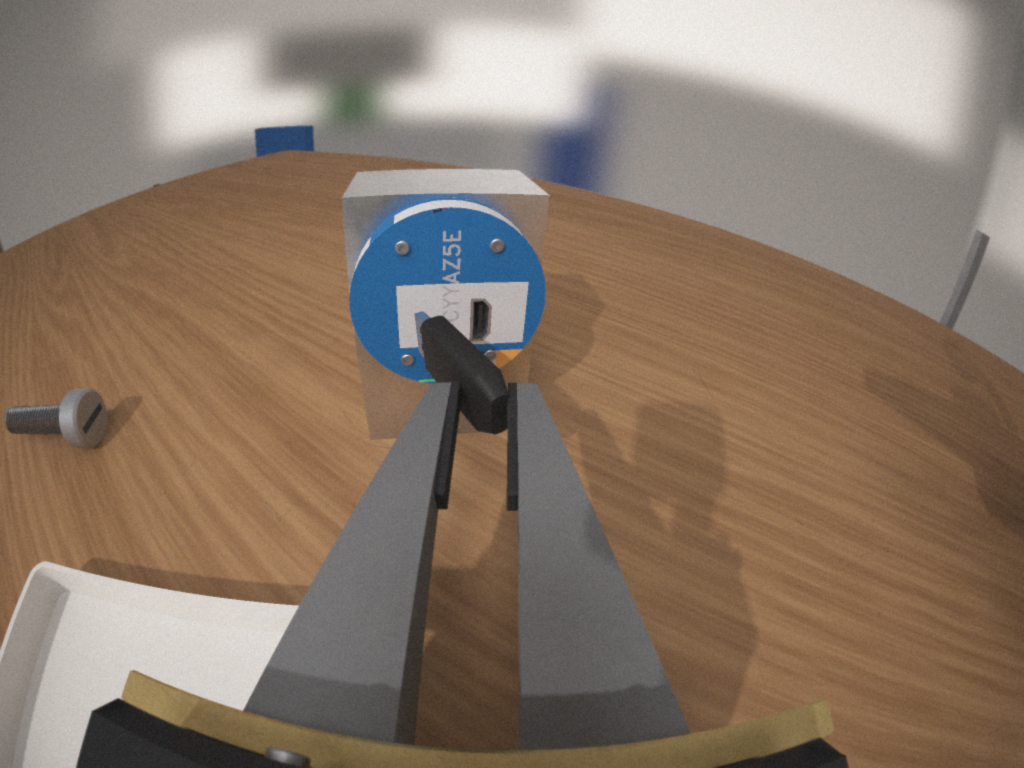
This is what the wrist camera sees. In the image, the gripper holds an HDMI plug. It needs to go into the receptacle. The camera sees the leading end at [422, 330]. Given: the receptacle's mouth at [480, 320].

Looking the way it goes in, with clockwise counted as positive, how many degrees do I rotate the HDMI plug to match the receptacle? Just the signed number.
+4

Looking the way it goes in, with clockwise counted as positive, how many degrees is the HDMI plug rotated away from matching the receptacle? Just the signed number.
-4

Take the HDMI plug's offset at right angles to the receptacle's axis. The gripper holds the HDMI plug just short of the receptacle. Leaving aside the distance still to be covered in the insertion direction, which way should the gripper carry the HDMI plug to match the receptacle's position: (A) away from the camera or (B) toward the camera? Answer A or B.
A

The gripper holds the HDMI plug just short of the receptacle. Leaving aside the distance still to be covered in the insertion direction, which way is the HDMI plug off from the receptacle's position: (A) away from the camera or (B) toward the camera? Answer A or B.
B

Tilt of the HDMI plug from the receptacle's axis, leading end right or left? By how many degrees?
left, 21 degrees

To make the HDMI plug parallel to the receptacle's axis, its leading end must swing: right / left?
right

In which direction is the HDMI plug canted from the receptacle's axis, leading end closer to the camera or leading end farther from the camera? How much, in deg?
closer, 2 degrees

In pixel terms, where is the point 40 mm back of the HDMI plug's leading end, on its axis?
[487, 400]

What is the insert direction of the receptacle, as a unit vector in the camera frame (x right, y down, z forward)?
[-0.20, -0.59, 0.78]

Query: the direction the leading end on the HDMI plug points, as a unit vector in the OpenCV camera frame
[-0.54, -0.51, 0.67]

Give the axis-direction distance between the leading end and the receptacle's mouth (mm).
11.5 mm

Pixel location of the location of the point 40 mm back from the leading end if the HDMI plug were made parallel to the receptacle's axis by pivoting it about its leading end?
[430, 414]

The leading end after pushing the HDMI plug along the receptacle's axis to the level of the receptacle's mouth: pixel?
[421, 313]
